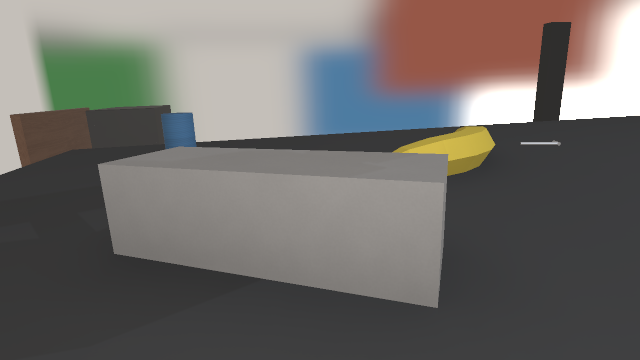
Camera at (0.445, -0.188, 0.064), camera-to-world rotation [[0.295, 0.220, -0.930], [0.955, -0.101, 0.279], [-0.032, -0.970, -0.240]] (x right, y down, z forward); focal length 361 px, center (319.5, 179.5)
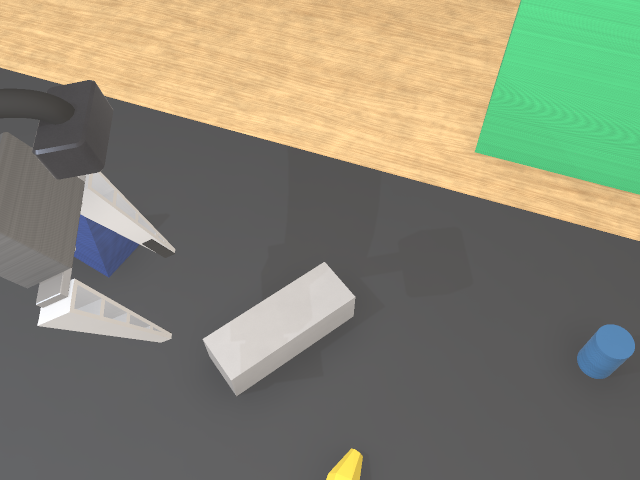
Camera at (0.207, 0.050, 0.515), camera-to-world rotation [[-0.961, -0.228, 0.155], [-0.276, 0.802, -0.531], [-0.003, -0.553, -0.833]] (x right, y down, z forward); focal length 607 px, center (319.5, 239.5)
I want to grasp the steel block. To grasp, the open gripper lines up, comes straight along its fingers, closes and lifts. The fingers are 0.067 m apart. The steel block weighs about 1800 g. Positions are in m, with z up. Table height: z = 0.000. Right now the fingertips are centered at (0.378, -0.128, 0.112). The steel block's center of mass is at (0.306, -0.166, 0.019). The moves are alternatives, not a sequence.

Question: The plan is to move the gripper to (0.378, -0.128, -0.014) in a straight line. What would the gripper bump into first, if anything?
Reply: The table

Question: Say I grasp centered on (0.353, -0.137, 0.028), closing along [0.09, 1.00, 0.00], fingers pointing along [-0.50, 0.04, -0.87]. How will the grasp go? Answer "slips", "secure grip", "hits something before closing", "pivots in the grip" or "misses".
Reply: slips
